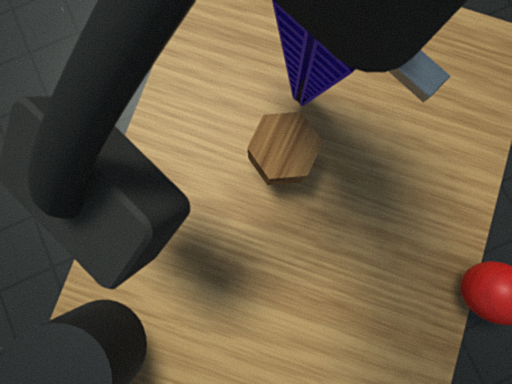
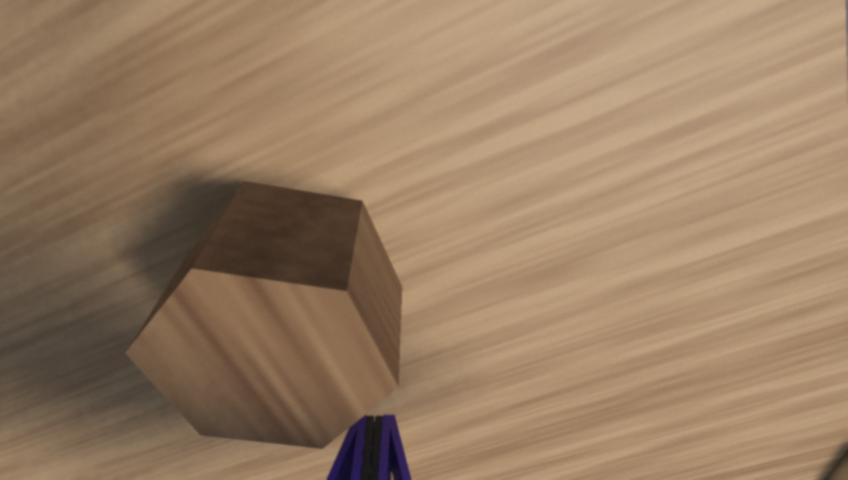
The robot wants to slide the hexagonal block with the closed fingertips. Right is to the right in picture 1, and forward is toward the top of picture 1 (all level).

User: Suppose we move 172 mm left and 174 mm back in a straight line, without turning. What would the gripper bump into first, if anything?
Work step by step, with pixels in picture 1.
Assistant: Path of the gripper's tip: (305, 93) to (55, 340)
Height above the table: 14 mm to 14 mm
After 10 mm, a finger hits the hexagonal block at (298, 112).
Answer: The hexagonal block
